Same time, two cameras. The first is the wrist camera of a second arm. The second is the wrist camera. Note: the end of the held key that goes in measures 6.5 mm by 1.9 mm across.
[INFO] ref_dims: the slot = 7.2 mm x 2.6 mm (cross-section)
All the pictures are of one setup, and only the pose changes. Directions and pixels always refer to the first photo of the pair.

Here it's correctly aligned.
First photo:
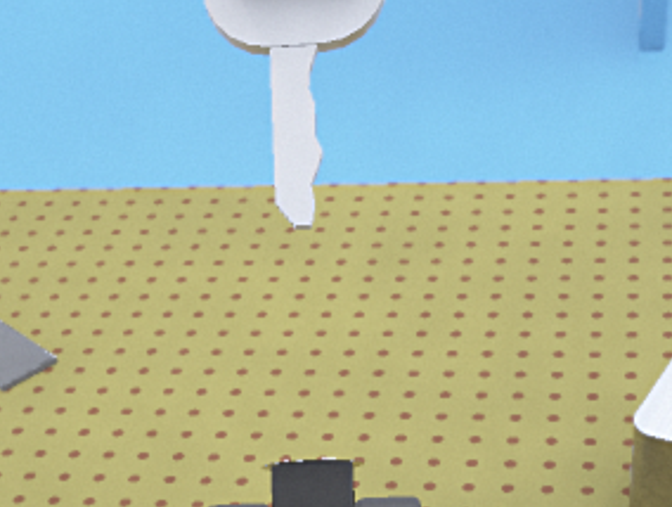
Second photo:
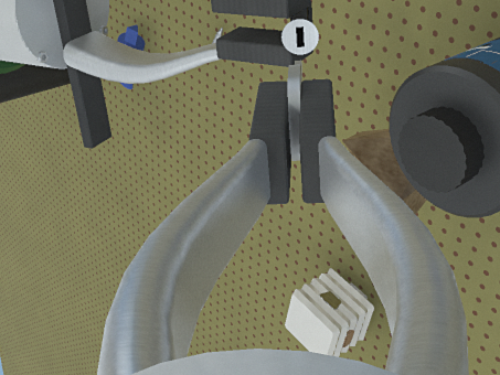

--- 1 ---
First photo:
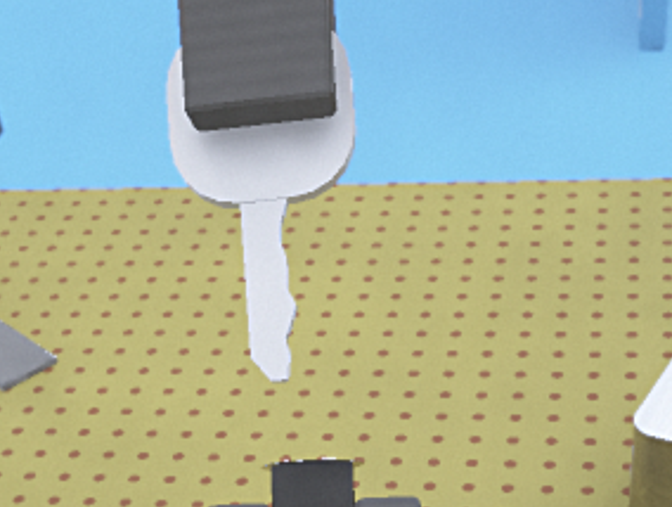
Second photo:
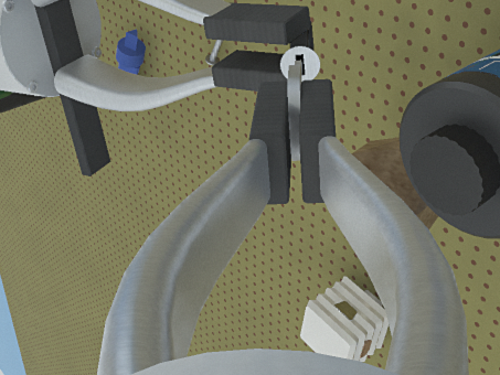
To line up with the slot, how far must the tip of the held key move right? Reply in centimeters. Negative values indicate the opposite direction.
+0.4

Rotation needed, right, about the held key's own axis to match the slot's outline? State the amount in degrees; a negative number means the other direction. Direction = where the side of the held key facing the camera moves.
+2

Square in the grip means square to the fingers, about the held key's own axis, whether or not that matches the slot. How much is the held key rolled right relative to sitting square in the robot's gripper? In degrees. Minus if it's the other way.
0

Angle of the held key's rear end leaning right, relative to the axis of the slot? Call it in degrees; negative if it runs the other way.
-2

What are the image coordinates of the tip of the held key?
(279, 381)

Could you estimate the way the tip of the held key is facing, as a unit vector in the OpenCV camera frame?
[0.07, 1.00, -0.03]

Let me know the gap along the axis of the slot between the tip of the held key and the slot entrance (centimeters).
1.0 cm

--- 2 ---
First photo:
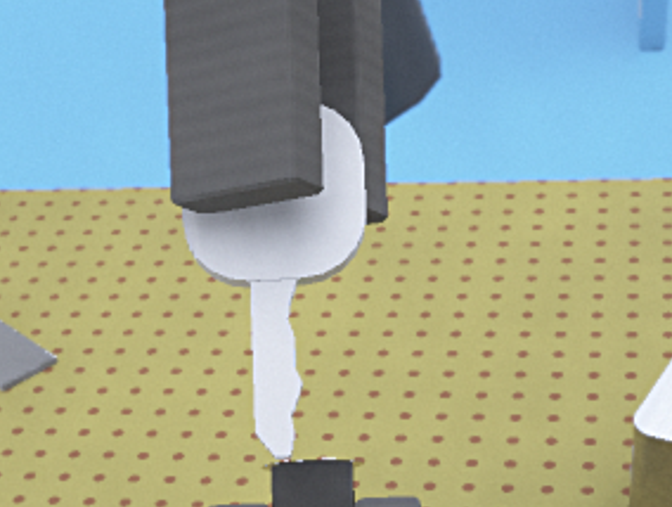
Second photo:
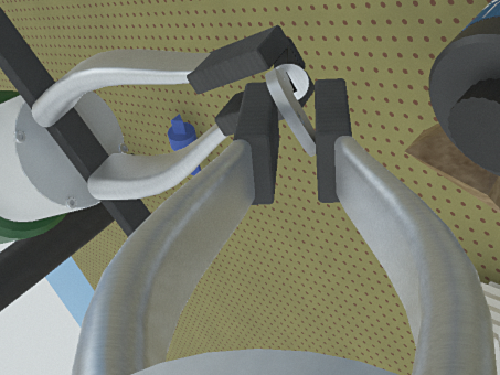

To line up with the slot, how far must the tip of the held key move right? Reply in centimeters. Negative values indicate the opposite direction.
+0.3

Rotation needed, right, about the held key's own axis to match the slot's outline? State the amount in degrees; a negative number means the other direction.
-2

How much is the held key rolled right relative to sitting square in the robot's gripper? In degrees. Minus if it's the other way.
+27

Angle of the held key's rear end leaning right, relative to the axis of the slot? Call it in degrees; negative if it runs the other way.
0

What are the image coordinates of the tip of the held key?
(283, 457)

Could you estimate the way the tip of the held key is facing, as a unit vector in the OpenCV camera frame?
[0.04, 0.99, -0.11]

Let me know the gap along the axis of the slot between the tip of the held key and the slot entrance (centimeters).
0.1 cm

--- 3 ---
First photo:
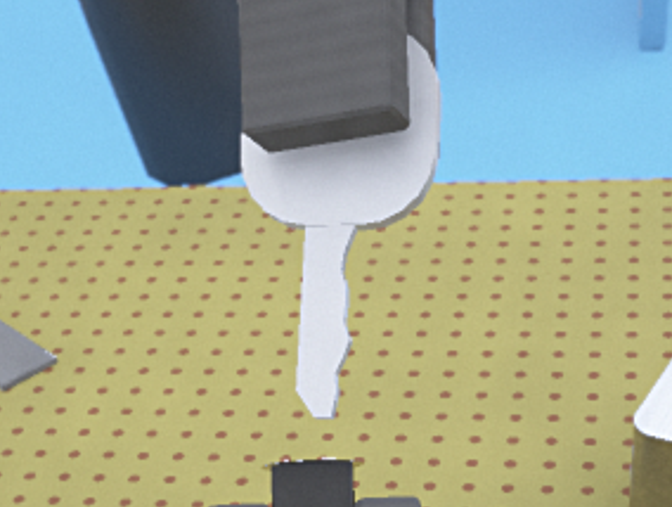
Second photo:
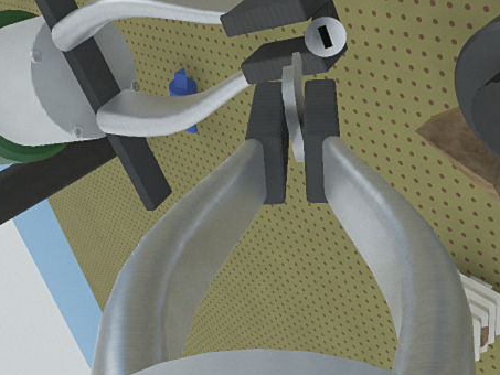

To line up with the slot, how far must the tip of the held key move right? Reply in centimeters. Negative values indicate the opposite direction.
-0.2

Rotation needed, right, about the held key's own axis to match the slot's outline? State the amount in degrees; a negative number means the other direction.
+9

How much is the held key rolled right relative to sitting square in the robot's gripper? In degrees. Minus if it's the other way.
+8

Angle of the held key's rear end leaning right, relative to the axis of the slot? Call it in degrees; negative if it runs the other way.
+5

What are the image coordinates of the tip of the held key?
(324, 418)

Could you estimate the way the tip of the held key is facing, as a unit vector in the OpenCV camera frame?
[-0.06, 1.00, 0.01]

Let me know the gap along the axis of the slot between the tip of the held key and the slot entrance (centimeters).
0.4 cm

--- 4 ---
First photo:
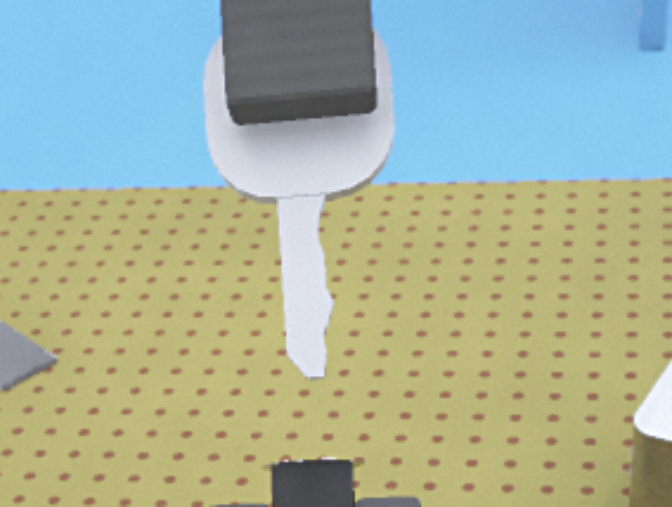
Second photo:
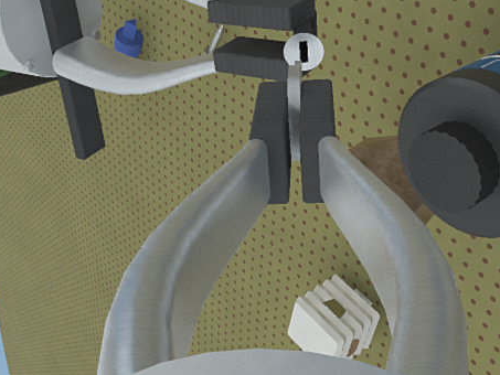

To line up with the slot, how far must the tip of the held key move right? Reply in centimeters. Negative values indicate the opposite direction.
-0.1

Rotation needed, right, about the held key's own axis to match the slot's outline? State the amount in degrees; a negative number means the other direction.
0

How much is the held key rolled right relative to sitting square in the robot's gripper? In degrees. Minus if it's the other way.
0

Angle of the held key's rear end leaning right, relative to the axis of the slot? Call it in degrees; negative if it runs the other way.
-1

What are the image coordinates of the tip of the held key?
(316, 378)

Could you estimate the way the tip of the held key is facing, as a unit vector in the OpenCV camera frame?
[0.06, 1.00, -0.03]

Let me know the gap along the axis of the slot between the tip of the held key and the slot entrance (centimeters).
1.0 cm
